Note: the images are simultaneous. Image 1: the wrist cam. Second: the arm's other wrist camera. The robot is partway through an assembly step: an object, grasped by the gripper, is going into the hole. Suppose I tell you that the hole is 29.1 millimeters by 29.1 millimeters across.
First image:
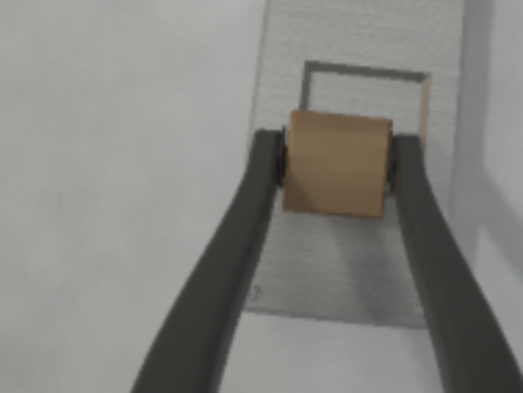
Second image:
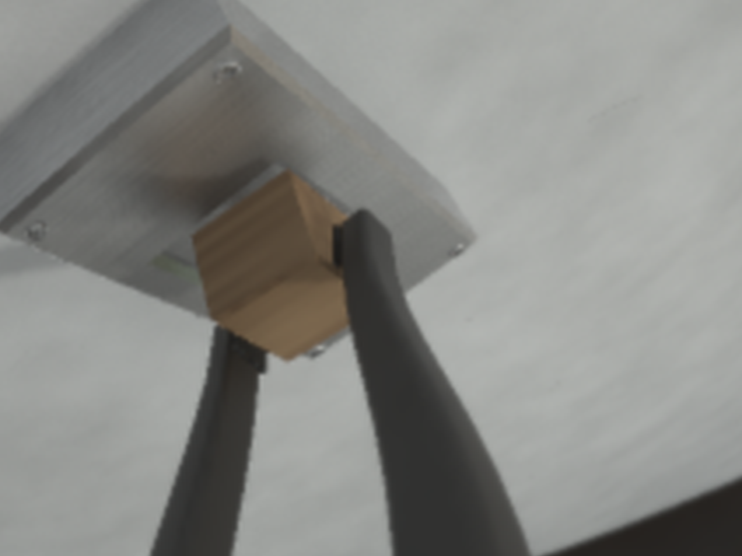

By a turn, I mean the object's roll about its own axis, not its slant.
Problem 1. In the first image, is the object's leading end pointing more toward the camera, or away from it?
away

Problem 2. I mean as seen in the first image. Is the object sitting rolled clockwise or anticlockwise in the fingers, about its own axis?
clockwise
